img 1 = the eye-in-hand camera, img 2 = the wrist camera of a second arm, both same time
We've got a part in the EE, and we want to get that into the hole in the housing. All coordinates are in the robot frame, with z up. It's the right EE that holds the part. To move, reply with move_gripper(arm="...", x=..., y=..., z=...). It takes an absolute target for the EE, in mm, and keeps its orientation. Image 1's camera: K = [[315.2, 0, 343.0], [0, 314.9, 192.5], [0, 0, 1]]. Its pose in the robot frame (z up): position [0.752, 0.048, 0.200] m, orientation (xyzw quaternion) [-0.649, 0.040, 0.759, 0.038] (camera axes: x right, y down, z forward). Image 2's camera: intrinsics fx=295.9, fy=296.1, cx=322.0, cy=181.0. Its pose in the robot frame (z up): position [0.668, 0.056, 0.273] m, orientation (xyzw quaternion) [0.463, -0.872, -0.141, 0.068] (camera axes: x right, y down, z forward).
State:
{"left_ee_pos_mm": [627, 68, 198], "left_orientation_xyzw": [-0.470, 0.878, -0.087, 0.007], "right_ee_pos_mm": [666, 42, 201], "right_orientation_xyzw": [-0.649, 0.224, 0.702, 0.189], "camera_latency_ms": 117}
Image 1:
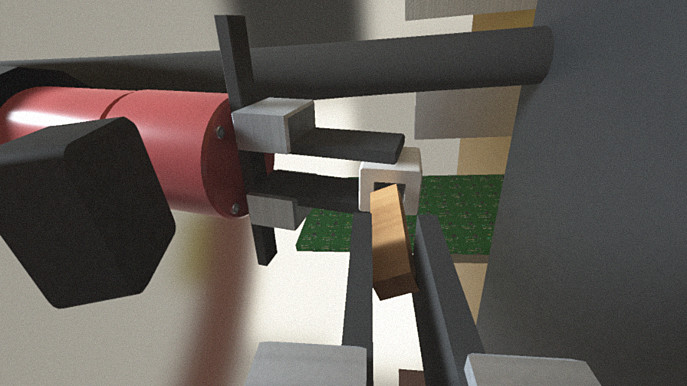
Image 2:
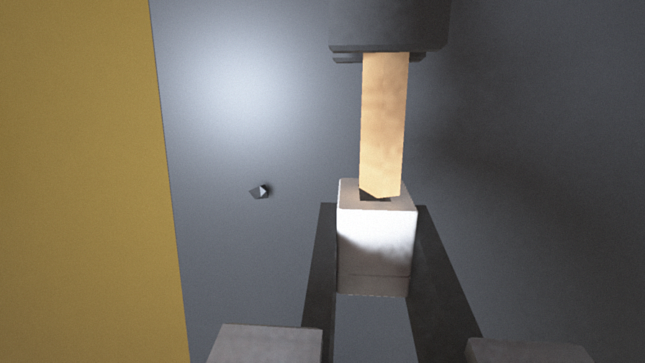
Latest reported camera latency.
117 ms
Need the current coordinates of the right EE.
[666, 42, 201]
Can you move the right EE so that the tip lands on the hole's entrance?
move_gripper(arm="right", x=666, y=43, z=200)
